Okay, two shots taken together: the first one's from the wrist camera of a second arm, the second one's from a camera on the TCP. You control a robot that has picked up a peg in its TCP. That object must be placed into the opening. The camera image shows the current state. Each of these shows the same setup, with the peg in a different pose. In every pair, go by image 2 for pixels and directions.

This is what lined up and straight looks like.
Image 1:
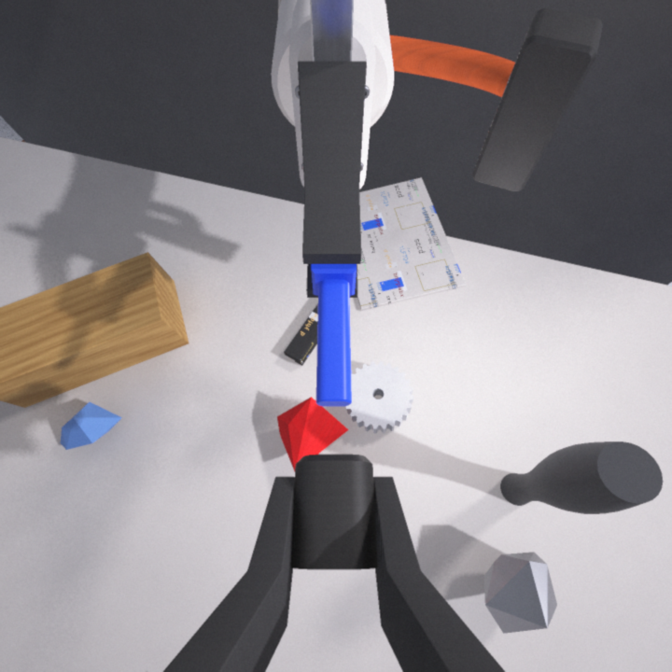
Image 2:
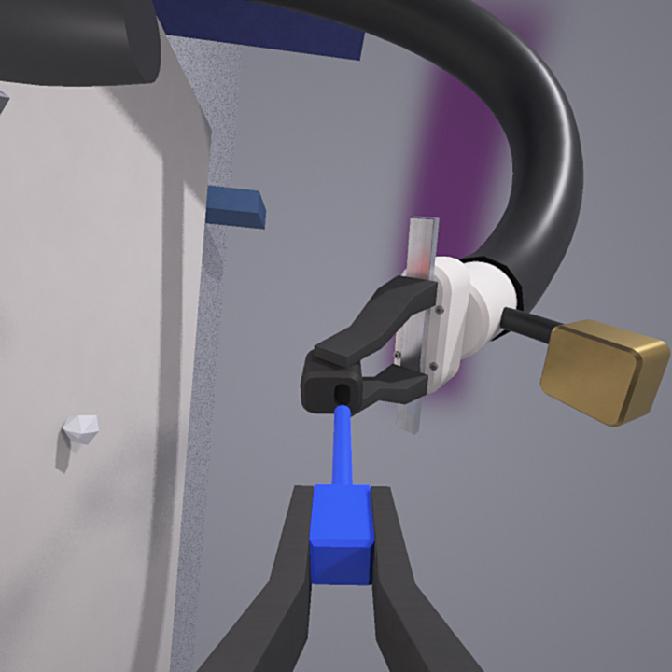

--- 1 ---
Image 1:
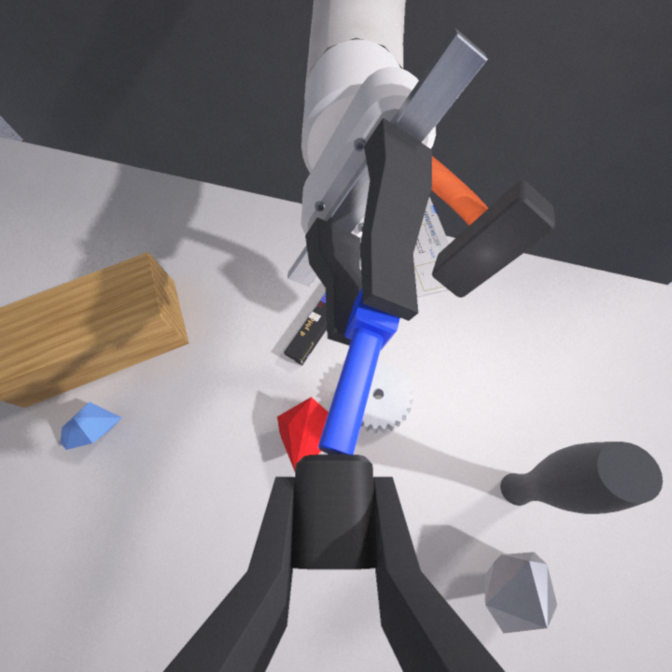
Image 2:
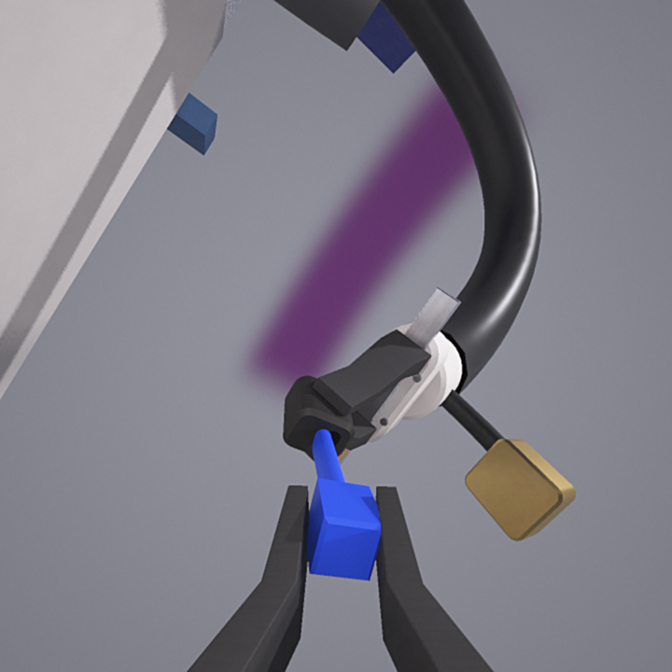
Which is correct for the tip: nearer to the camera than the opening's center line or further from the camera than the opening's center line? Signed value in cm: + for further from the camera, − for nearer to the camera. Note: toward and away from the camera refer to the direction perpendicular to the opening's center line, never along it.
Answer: -0.2

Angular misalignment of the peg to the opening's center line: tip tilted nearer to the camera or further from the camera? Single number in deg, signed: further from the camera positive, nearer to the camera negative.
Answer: 17

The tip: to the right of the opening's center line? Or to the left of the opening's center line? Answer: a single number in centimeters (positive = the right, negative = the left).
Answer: -0.3

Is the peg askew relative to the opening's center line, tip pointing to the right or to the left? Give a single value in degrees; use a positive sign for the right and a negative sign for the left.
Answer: -4

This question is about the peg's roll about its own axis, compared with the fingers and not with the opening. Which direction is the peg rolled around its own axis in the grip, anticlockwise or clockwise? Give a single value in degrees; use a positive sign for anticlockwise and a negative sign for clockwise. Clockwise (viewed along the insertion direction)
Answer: -14

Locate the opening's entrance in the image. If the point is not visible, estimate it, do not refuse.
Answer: (329, 442)

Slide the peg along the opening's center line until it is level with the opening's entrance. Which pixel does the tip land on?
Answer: (320, 438)
